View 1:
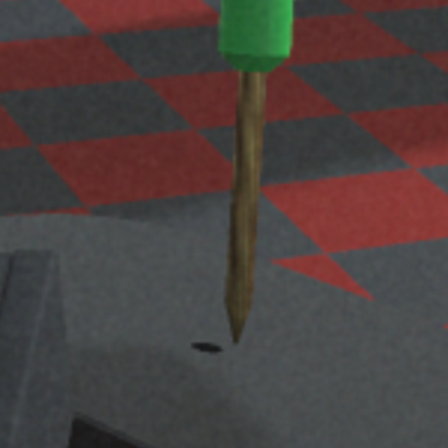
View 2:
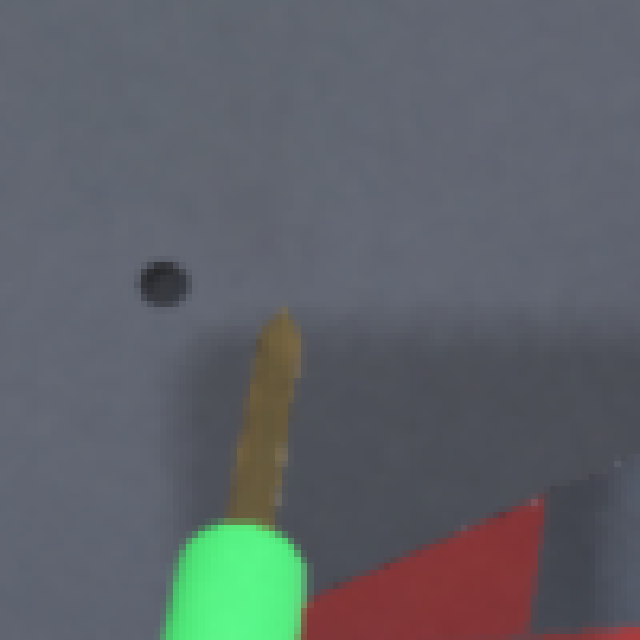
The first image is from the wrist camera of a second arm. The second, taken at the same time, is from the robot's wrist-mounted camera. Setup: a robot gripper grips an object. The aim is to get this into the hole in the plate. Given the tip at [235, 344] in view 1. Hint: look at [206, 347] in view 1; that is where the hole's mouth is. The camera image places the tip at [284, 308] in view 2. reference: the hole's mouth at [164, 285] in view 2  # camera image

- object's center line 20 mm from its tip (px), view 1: [248, 138]
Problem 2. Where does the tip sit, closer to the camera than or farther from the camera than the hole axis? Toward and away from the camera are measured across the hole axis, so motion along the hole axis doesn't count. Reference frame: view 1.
closer
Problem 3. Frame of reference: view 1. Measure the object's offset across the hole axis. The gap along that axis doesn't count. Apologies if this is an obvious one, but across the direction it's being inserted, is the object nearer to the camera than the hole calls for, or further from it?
nearer
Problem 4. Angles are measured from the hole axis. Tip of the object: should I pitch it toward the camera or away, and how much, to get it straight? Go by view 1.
Away, 5°
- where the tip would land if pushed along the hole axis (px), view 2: [282, 288]
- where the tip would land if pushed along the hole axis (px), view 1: [230, 373]
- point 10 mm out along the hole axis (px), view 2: [164, 358]
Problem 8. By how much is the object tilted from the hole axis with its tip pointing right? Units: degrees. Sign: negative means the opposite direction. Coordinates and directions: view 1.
+6
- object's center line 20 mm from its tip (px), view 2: [255, 488]
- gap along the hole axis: 2.9 mm
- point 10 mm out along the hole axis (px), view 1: [223, 251]
